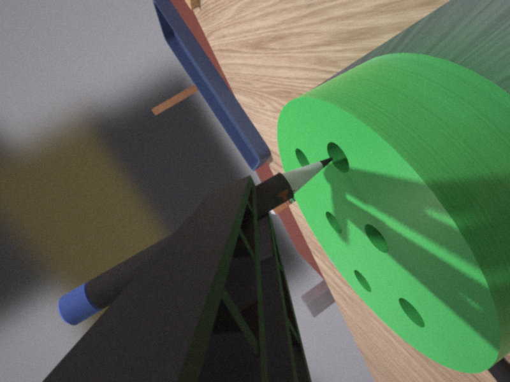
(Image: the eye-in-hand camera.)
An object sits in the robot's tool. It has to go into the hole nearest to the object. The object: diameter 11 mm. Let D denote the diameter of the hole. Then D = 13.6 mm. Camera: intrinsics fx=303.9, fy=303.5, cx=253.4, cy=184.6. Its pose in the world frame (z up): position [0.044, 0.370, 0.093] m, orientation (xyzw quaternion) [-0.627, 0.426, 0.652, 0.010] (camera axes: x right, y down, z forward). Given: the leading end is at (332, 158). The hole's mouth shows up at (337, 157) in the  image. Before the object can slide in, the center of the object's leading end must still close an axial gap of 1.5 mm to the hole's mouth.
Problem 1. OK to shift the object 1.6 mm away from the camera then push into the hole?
No. That move goes the wrong way. Shift the object 1.6 mm towards the camera. Then guide it straight in.
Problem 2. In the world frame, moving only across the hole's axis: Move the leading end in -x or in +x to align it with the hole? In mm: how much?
+x, 0.9 mm
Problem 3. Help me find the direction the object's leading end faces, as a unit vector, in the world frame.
[-0.03, -0.05, -1.00]
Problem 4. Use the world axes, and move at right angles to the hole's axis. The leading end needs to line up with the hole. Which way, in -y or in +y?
-y
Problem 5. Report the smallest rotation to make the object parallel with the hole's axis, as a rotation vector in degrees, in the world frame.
[0, 1, 0]
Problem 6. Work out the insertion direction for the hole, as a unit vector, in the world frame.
[-0.05, -0.05, -1.00]
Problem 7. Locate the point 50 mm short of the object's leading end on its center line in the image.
(221, 222)
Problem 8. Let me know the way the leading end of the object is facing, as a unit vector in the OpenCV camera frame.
[0.86, -0.49, 0.14]
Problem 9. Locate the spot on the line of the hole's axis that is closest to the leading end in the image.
(334, 159)
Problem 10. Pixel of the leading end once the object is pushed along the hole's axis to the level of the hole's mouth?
(335, 156)
